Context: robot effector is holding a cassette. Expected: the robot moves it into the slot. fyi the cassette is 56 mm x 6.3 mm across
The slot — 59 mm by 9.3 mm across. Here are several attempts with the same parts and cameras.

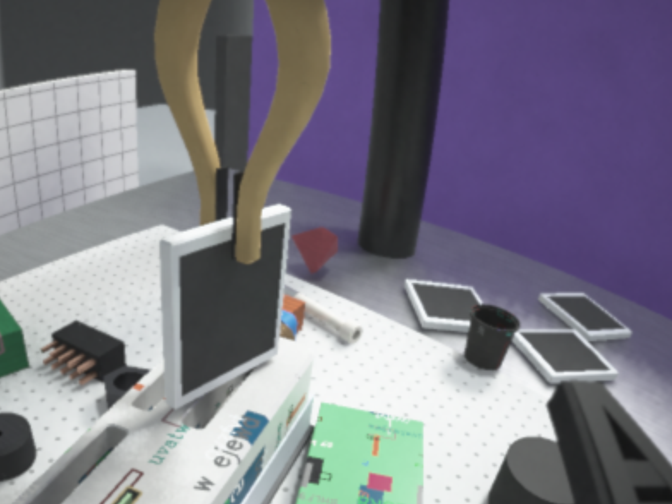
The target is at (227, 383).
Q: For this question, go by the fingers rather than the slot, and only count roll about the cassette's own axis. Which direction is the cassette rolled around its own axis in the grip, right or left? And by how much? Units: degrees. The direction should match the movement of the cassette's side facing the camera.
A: 4° left

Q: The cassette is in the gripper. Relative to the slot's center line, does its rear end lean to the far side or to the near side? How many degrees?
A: 0°

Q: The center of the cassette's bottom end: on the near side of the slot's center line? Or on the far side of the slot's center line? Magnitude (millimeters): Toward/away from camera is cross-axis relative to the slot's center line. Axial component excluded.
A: 0.1 mm to the far side

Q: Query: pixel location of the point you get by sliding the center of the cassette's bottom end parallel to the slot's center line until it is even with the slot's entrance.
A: (224, 383)

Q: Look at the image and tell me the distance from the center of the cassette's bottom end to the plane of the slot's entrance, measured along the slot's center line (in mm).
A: 2.7

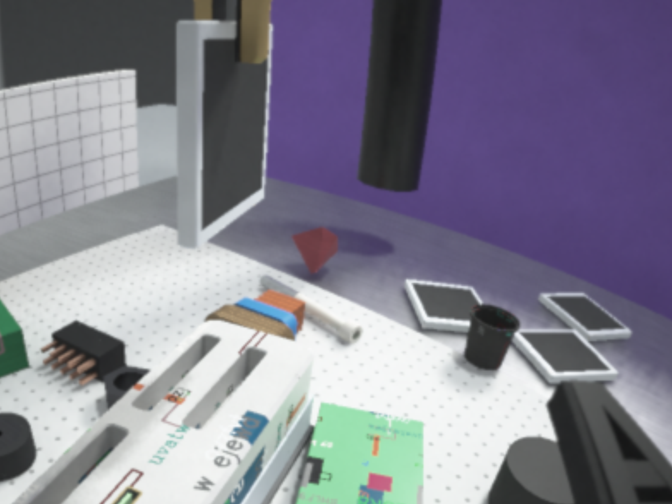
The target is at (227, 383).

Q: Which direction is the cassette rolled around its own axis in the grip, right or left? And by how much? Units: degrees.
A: 18° right

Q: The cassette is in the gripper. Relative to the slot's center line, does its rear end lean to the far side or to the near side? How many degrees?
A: 0°

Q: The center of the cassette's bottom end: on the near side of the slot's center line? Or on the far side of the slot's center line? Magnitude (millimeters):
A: 4.7 mm to the near side

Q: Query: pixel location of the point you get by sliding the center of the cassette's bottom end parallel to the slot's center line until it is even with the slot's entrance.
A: (221, 390)

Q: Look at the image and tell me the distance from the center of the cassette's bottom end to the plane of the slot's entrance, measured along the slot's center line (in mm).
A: 68.9

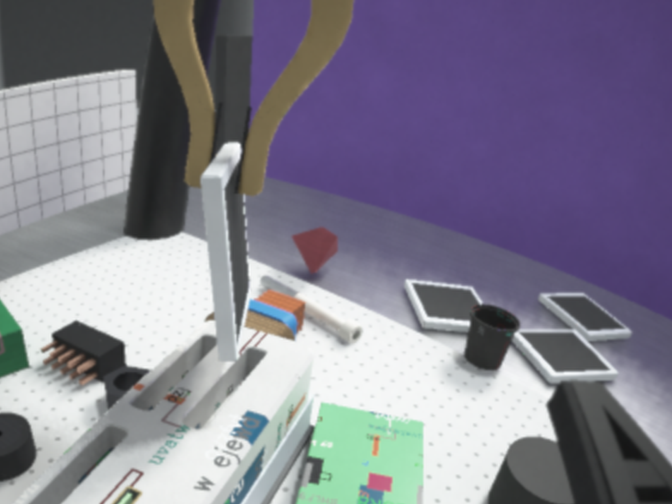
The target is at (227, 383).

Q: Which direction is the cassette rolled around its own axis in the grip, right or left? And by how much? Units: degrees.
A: 0°

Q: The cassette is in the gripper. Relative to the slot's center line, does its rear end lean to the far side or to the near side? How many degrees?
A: 2° to the far side

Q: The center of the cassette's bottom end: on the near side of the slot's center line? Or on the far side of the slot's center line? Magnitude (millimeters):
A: 6.2 mm to the far side

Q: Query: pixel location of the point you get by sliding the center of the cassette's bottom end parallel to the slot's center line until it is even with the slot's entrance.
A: (234, 374)

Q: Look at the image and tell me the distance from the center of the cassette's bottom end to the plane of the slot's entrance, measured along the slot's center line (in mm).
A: 23.3

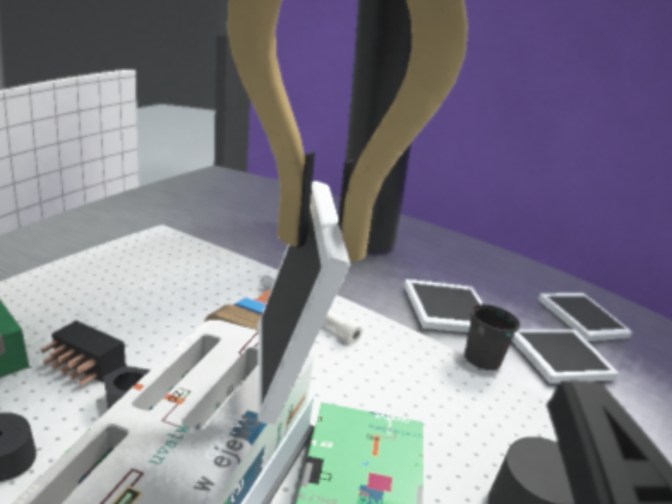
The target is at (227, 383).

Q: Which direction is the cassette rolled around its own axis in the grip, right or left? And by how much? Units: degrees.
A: 32° right

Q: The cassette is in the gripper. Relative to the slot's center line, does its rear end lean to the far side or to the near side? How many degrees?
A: 6° to the near side

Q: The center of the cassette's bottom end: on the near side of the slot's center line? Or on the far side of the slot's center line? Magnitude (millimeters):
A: 9.9 mm to the near side

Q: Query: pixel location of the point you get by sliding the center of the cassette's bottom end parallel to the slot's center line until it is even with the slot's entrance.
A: (263, 400)

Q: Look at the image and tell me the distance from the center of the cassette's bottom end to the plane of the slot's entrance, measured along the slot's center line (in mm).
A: 14.3

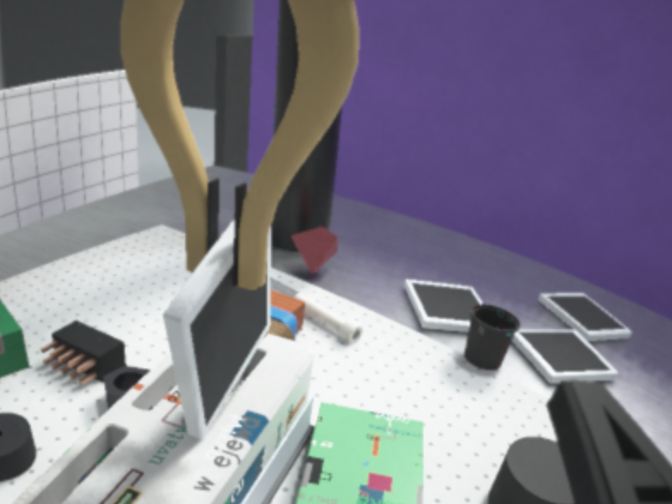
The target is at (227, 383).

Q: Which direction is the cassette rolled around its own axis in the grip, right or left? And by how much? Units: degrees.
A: 1° left

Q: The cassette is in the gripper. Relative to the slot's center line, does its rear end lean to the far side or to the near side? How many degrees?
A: 20° to the near side

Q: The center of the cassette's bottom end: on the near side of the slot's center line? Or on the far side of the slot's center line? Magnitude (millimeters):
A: 9.6 mm to the near side

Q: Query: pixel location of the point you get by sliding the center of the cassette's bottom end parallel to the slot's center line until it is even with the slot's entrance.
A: (230, 398)

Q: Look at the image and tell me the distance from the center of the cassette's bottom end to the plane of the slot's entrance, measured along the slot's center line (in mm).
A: 9.6

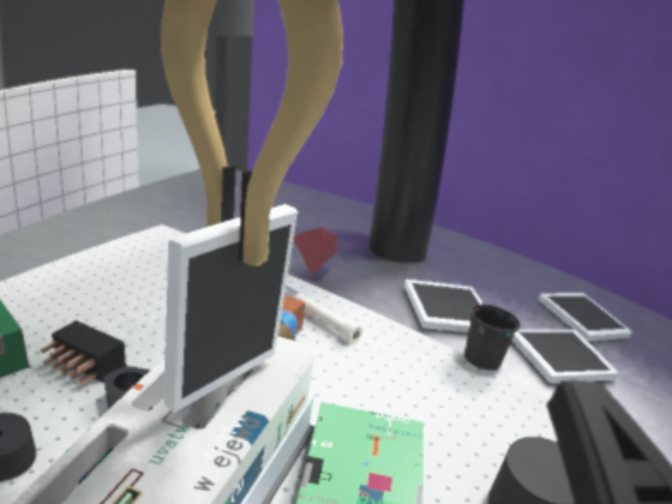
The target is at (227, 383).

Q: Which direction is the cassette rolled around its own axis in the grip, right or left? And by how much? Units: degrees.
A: 0°

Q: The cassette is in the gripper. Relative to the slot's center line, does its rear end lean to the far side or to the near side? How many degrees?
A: 2° to the near side

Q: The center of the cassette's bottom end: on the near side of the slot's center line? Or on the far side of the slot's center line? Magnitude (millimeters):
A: 3.5 mm to the near side

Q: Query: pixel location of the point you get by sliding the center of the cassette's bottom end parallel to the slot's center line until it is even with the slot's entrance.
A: (222, 388)

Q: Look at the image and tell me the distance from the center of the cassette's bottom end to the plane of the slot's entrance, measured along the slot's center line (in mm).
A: 4.6
